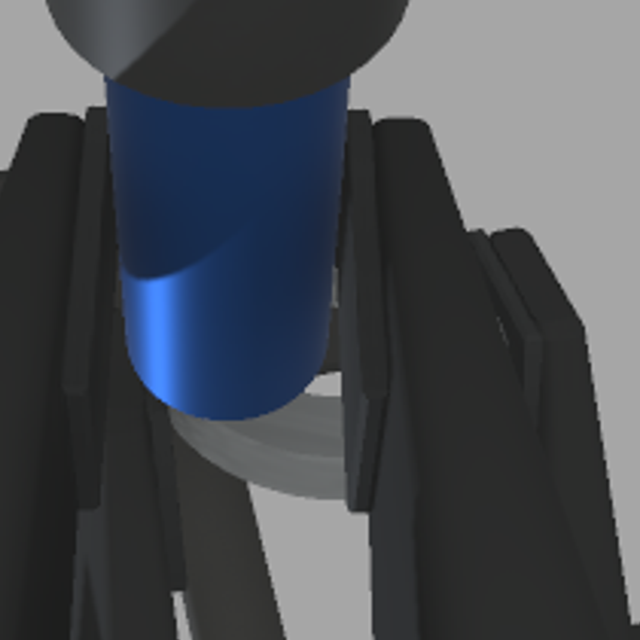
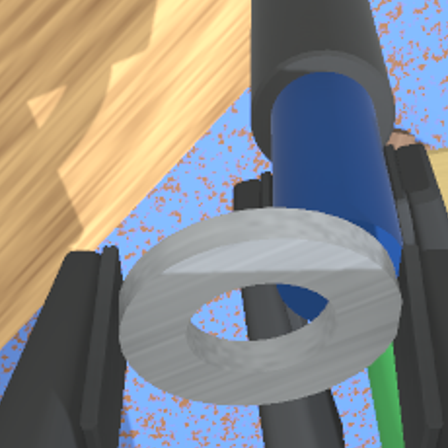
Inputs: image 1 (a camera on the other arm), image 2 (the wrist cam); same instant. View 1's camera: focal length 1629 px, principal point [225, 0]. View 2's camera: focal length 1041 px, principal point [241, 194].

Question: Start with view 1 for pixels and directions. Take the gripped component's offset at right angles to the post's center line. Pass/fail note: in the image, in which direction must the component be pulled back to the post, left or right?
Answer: Left
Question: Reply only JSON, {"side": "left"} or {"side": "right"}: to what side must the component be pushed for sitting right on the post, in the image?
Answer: {"side": "left"}
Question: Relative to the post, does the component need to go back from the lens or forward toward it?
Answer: Forward toward the lens, 6.4 mm.
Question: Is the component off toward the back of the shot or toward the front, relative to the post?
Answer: Toward the back
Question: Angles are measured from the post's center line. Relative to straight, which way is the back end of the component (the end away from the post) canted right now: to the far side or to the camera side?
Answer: Camera side
